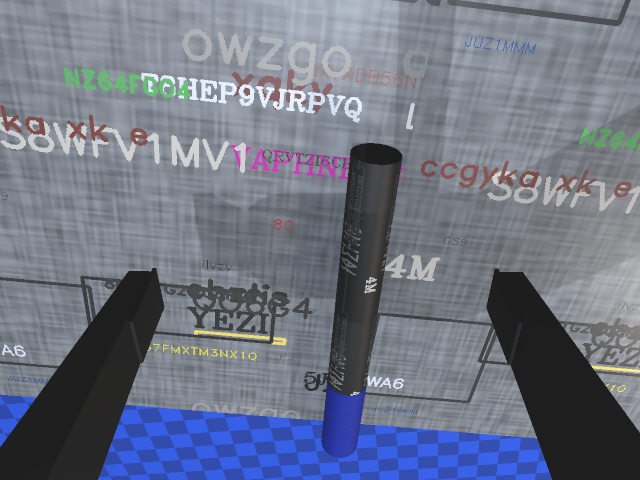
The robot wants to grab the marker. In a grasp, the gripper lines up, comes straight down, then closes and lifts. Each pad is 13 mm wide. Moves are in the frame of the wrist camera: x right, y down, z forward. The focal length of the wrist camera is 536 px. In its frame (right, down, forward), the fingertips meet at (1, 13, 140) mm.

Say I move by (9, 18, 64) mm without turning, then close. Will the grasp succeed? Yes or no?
Yes

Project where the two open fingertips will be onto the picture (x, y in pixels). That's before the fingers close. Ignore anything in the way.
(234, 319) and (460, 319)

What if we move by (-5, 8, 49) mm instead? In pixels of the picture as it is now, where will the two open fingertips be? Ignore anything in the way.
(186, 298) and (430, 299)

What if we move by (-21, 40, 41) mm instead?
(135, 395) and (390, 396)
